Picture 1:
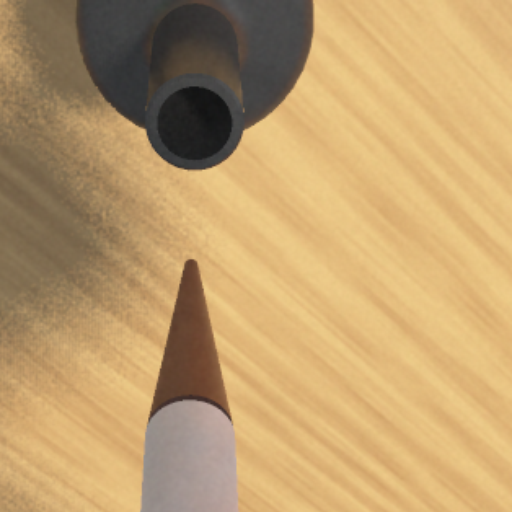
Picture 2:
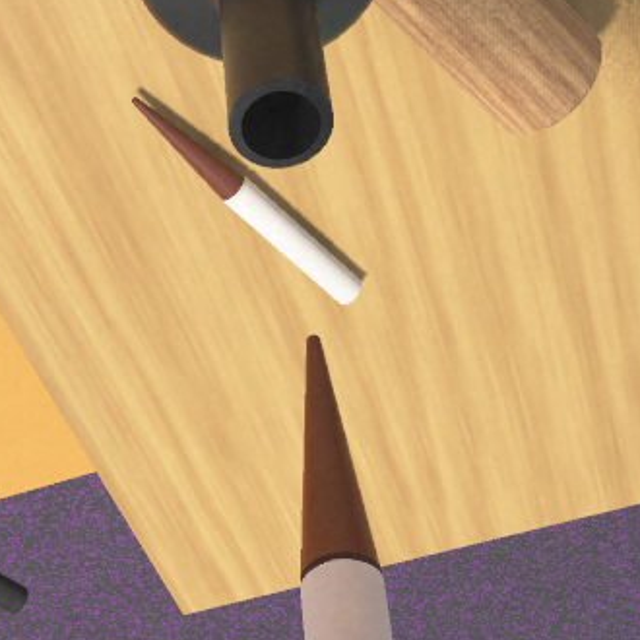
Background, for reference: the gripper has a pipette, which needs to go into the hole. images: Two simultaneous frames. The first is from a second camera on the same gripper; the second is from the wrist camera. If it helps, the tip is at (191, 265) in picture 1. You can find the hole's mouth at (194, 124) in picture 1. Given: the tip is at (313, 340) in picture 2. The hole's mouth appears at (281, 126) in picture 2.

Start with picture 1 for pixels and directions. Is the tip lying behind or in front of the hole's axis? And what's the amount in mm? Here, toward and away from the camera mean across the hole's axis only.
1.0 mm behind
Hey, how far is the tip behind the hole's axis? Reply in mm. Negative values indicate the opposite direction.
1.0
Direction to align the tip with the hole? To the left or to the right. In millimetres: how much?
0.3 mm right
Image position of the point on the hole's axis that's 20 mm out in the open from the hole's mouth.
(194, 183)
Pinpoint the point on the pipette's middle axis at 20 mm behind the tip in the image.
(190, 360)
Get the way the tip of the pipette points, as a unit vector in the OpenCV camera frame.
[0.00, -0.59, 0.81]
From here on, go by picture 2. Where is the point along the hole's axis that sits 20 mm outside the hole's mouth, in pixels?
(292, 227)
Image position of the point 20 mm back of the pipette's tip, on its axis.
(329, 479)
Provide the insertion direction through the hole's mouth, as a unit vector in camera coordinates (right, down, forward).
[-0.03, -0.75, 0.66]
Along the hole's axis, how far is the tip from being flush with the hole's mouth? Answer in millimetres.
40.0 mm
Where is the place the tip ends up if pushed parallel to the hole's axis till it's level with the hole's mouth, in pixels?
(287, 121)
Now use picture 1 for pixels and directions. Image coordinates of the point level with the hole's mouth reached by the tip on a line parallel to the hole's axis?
(192, 131)
